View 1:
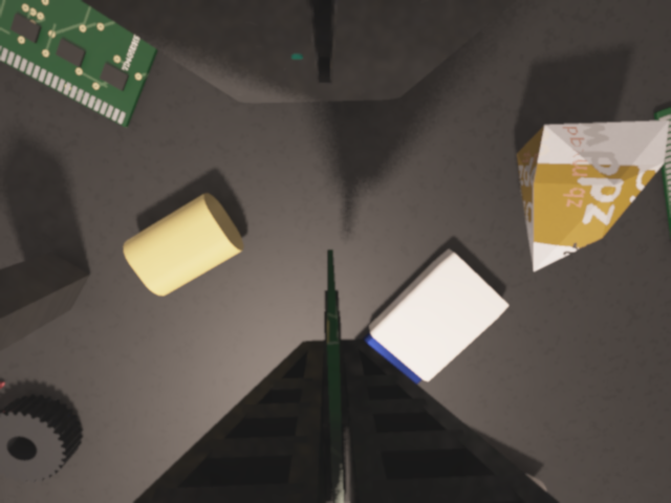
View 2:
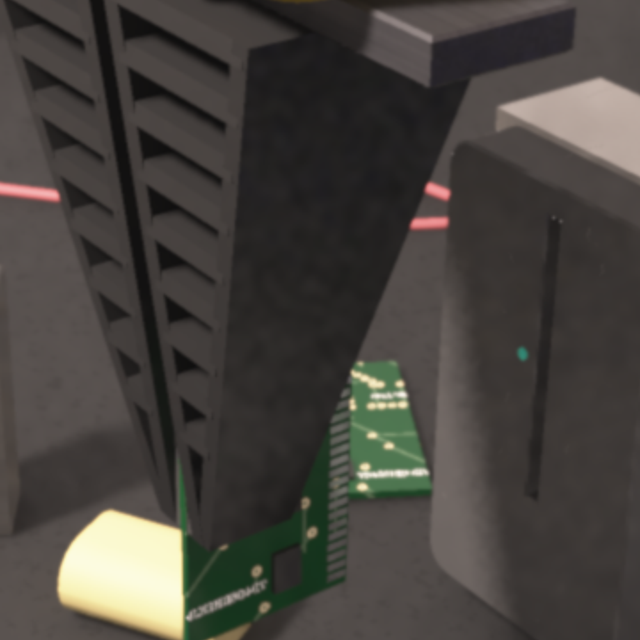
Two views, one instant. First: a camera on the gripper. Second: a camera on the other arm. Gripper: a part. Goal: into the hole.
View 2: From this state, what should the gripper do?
It's lined up and straight, so guide it straight in.
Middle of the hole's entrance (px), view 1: [323, 54]
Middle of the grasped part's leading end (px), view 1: [331, 280]
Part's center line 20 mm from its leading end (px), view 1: [333, 369]
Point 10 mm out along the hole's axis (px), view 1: [325, 116]
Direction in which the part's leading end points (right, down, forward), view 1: [-0.03, -0.97, -0.26]
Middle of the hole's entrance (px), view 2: [541, 364]
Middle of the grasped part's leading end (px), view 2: [347, 440]
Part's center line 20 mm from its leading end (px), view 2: [242, 481]
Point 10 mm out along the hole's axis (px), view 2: [496, 381]
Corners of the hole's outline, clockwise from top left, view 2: [547, 215], [559, 222], [536, 502], [525, 495]
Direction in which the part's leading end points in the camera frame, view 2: [0.78, -0.27, 0.56]
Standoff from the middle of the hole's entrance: 40.8 mm
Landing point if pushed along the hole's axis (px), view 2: [541, 366]
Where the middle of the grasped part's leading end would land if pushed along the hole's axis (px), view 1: [324, 55]
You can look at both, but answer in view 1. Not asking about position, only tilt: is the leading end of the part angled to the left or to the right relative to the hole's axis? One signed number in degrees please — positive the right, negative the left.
0
